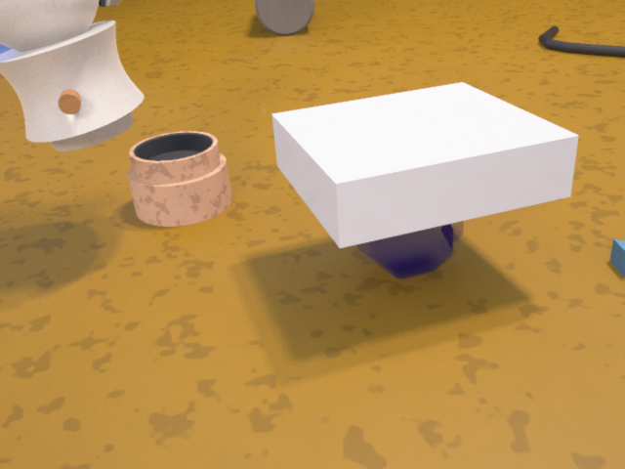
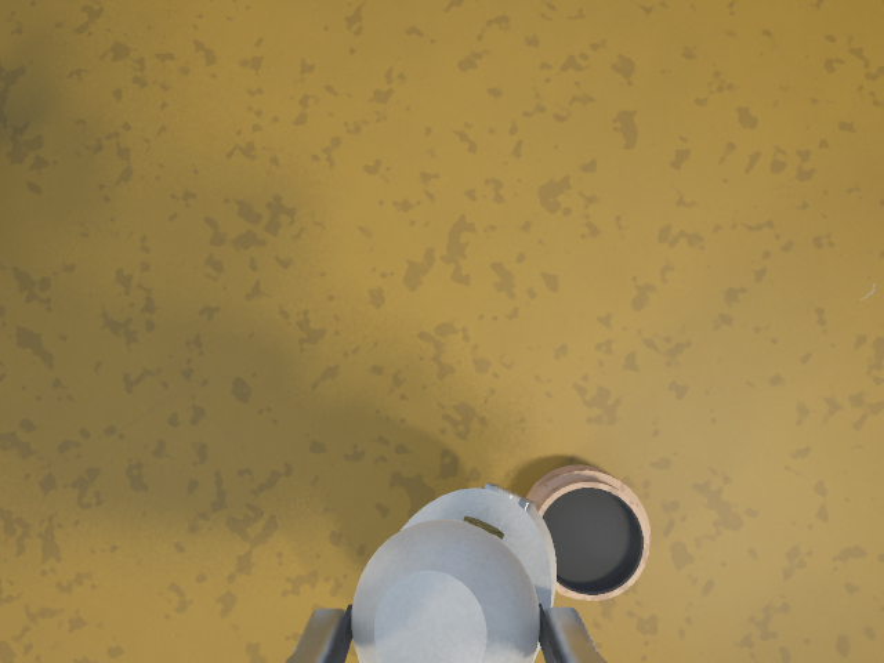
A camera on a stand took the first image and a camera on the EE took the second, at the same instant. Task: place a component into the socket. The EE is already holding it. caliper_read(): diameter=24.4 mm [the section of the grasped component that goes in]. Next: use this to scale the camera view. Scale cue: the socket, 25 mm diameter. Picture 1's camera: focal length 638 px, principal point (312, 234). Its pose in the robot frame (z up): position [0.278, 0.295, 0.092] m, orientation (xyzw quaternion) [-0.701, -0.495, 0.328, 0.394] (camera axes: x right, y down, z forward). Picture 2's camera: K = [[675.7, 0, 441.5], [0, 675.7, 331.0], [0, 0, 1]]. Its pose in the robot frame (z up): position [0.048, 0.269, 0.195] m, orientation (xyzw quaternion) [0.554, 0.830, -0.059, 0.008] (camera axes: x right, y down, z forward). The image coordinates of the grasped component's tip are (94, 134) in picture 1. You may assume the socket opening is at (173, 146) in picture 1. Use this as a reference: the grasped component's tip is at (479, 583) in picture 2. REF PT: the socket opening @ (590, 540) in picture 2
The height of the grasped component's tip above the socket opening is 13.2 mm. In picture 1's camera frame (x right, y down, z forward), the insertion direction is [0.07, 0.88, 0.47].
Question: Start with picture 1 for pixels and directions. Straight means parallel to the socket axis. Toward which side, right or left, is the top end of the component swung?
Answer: left
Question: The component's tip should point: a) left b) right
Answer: a
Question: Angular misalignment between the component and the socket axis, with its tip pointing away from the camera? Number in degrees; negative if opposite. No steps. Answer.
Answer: -4
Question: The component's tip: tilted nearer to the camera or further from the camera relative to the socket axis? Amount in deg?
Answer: 4 deg nearer
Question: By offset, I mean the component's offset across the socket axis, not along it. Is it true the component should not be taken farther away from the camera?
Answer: No
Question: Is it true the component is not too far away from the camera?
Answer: Yes
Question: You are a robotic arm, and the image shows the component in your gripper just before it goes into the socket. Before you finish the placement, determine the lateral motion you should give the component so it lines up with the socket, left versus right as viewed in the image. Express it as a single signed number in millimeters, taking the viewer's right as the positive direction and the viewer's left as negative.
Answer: +22.4 mm
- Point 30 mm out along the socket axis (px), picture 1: (156, 53)
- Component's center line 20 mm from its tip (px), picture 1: (65, 67)
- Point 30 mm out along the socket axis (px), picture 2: (610, 573)
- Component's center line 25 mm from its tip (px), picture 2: (459, 602)
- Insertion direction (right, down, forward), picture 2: [0.08, 0.09, 0.99]
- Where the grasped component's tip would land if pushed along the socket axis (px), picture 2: (480, 568)
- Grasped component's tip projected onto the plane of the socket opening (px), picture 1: (105, 176)
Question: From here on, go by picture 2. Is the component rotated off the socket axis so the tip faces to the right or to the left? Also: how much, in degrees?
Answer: 7 deg right
